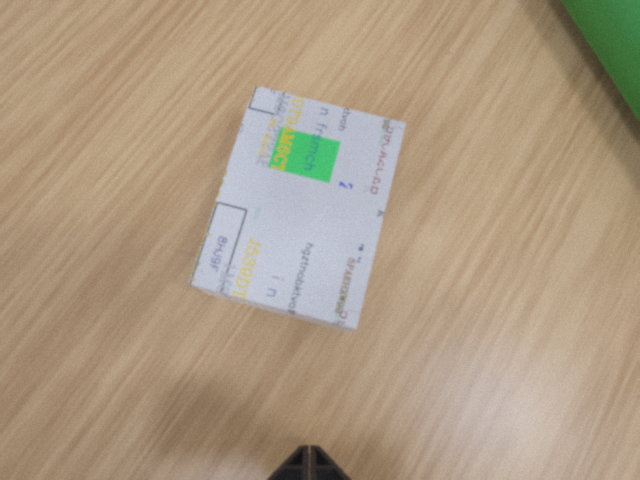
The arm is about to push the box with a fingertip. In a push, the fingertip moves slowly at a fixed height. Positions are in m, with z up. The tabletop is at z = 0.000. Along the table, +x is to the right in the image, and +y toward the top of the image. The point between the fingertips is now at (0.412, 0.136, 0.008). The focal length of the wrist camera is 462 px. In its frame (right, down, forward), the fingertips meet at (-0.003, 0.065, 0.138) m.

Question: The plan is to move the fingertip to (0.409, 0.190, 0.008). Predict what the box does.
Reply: It slides along with almost no turn.

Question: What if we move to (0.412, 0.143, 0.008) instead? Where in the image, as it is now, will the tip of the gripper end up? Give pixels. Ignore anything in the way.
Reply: (309, 432)

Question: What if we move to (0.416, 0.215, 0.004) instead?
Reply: (322, 211)

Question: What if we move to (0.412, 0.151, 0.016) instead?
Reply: (309, 408)
